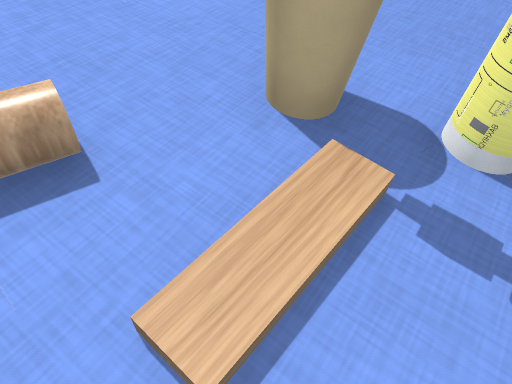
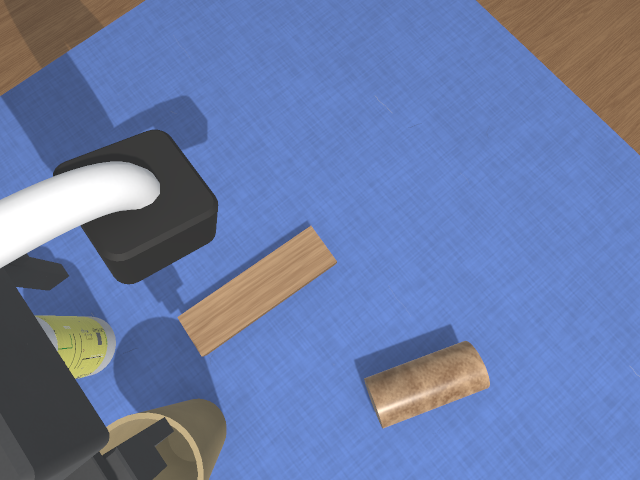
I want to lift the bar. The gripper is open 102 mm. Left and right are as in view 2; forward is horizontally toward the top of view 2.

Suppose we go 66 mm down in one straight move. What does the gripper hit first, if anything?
The cup
